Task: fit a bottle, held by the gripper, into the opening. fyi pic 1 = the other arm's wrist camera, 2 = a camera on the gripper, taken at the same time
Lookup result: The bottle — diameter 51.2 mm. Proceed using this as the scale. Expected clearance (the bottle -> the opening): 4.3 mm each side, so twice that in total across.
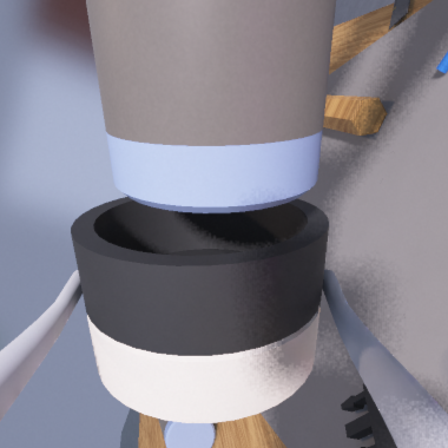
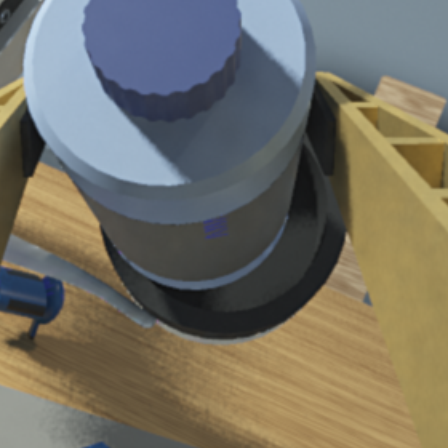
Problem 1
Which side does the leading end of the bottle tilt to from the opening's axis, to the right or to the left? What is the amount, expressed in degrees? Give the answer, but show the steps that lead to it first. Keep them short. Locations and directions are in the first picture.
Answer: Leading end at (216, 182)
30 mm back along its center line: (213, 47)
If it were straight, that would be at (213, 48)
The difference has a component of 0.2 px to the left
At about 4.46 px/mm, that's 0.2 / 4.46 = 0.0 mm
Its rear end leans asin(0.0 / 30) = 0° that way
=> 0°

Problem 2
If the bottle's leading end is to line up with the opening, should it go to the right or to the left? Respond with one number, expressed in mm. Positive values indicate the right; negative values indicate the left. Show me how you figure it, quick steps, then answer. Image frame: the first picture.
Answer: Leading end at (216, 182), opening at (202, 215)
Gap along the axis ≈ 11.0 mm
Pushed straight in, it lands at (217, 222)
Its miss has a component of 15.1 px to the right
Scale that way ≈ 3.58 px/mm
Offset = 15.1 / 3.58 = 4.2 mm
=> -4.2

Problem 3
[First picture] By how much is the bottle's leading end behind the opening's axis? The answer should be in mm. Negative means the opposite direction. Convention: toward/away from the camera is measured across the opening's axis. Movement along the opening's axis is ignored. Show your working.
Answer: The first picture: leading end at (216, 182), opening at (202, 215)
The second picture: leading end at (194, 195), opening at (222, 203)
Let g be the gap along the axis, d the offset away from the first picture's camera, and s the offset to the right in the first picture
s ≈ 4.2 mm
In the first picture it looks 8.6 mm out along the axis: 0.96 g + 0.29 d - 0.01 s = 8.6
In the second picture it looks -7.8 mm across the axis (right is positive): 0.93 d - 0.37 s = -7.8
Solving: g = 11.0 mm, d = -6.7 mm
=> -6.7

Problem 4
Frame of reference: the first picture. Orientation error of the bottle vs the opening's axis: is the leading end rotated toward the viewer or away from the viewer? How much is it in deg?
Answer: away, 3°
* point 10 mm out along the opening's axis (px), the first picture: (200, 180)
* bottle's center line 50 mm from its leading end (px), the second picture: (182, 134)
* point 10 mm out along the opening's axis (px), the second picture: (223, 195)
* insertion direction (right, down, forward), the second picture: [0.03, 0.36, 0.93]
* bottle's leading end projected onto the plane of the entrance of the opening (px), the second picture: (194, 204)

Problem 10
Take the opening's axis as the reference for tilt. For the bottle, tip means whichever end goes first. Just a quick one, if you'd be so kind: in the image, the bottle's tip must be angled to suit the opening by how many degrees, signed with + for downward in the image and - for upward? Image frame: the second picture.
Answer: -2°

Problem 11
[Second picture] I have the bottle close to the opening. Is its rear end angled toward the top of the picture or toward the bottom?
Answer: Top

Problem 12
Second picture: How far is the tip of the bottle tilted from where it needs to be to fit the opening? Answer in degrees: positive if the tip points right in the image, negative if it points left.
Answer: +3°
